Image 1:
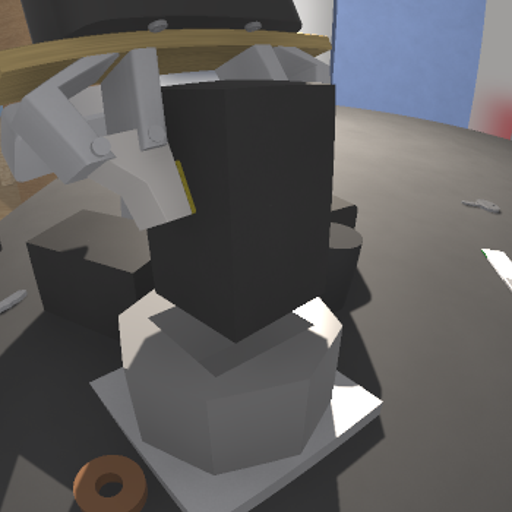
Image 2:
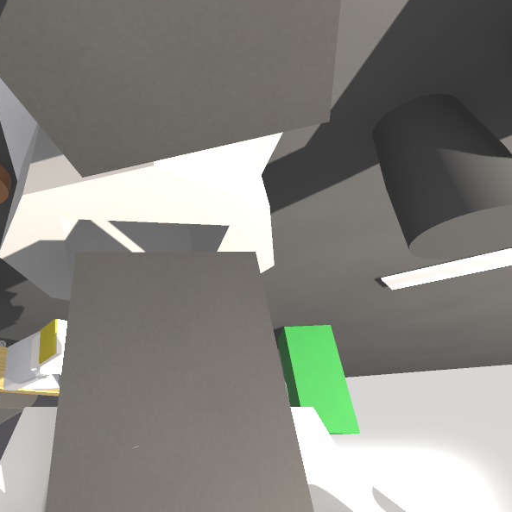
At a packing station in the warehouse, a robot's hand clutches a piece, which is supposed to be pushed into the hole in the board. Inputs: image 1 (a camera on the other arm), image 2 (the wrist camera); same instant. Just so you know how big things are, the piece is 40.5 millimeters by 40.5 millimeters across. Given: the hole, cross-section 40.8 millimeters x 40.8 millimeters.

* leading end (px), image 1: (239, 292)
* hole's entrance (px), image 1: (229, 321)
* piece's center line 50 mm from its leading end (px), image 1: (234, 142)
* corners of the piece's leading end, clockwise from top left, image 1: (155, 292), (242, 255), (325, 292), (235, 343)
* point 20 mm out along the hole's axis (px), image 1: (226, 267)
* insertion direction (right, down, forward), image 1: [0.05, 0.79, 0.61]
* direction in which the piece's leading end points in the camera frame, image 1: [0.05, 0.79, 0.61]
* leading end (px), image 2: (161, 289)
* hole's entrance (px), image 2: (140, 262)
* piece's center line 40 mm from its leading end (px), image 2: (169, 475)
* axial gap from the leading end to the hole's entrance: 8.6 mm
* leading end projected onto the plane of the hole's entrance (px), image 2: (160, 261)
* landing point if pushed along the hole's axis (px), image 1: (240, 313)
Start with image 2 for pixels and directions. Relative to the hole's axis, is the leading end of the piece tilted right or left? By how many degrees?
0°
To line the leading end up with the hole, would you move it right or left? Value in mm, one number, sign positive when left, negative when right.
5.7
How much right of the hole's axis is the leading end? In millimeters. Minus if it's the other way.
5.7
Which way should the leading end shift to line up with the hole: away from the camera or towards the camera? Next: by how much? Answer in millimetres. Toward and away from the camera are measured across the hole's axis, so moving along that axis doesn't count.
away, 0.5 mm
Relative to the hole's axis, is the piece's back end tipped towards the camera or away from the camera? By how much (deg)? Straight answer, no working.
0°
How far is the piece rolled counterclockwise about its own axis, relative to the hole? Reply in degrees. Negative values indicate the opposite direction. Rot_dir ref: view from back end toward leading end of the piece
4
